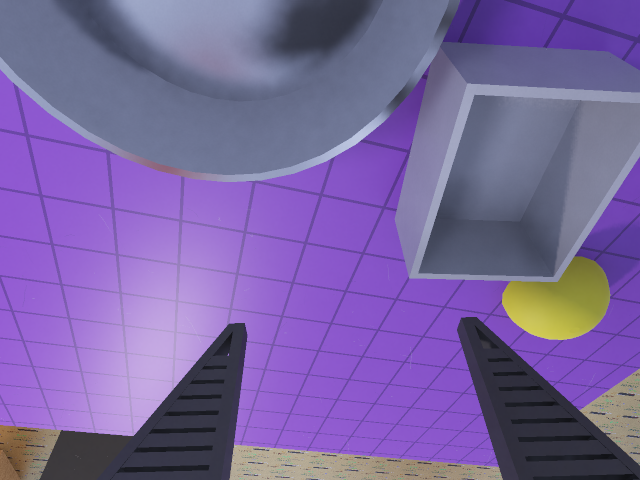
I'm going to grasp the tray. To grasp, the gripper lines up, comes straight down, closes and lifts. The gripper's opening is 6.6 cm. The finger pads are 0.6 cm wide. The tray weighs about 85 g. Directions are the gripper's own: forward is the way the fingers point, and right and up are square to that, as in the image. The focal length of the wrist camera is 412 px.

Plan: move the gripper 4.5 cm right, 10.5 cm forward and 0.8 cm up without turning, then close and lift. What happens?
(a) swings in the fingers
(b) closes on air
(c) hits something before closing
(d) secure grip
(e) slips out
d

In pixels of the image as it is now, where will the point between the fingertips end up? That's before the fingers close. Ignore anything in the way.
(428, 137)

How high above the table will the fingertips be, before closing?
1.9 cm

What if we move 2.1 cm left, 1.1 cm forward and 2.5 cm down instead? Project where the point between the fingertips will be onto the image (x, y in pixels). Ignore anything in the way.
(292, 344)

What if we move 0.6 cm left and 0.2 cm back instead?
(332, 333)
